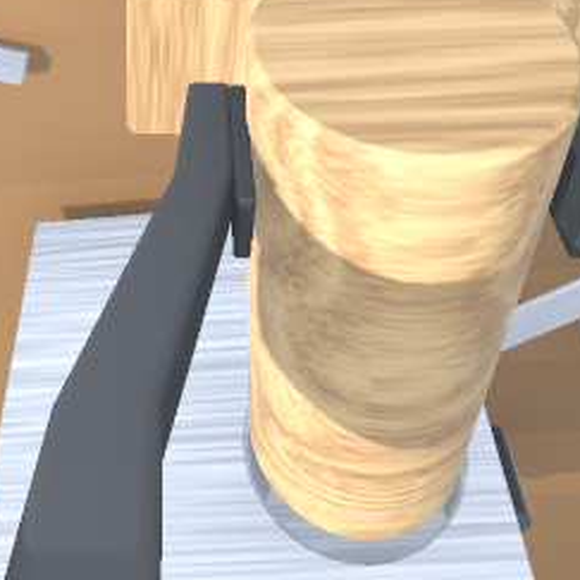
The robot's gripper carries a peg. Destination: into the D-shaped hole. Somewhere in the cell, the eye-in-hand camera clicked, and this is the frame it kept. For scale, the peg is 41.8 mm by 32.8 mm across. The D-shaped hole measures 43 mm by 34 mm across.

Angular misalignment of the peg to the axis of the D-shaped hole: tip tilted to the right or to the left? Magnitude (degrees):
4.9° left

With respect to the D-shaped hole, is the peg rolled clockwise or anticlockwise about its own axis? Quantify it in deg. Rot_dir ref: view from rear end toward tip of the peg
0.7° anticlockwise

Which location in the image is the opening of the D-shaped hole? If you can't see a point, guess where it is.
(352, 438)

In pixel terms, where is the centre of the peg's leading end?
(352, 424)

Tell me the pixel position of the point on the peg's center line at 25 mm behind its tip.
(362, 359)

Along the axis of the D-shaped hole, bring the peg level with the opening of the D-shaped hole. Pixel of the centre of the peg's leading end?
(353, 438)

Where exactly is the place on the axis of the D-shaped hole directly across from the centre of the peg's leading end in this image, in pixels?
(351, 425)

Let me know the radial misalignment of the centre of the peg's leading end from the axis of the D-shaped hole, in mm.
0
